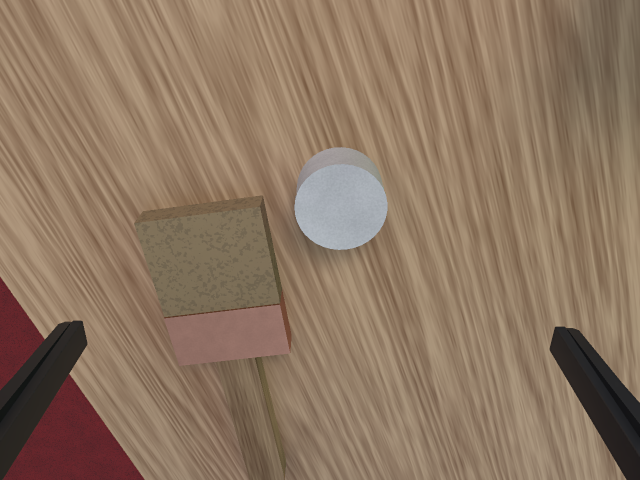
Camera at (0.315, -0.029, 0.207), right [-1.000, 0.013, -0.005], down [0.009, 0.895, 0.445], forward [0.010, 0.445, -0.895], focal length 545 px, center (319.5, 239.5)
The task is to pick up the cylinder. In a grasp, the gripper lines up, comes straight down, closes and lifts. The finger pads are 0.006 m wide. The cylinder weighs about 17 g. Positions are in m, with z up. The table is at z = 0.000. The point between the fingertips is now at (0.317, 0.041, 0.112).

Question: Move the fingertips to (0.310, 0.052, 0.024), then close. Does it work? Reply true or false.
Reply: false
